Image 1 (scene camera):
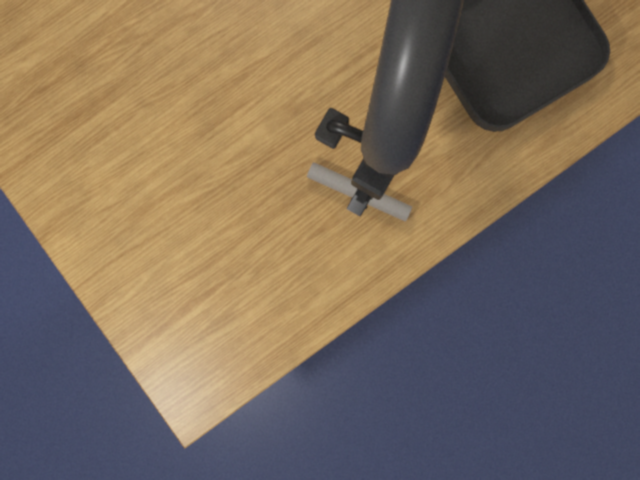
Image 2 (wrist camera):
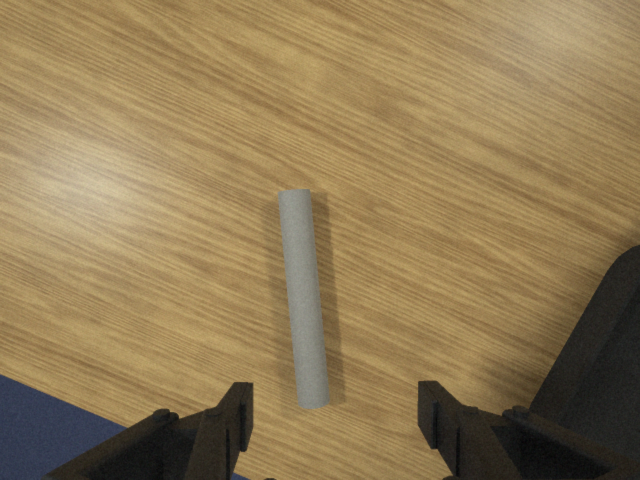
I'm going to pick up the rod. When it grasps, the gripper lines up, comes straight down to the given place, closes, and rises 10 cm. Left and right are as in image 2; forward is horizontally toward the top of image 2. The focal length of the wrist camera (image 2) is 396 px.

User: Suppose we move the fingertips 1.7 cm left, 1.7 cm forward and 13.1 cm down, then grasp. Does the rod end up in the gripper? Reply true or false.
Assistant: false
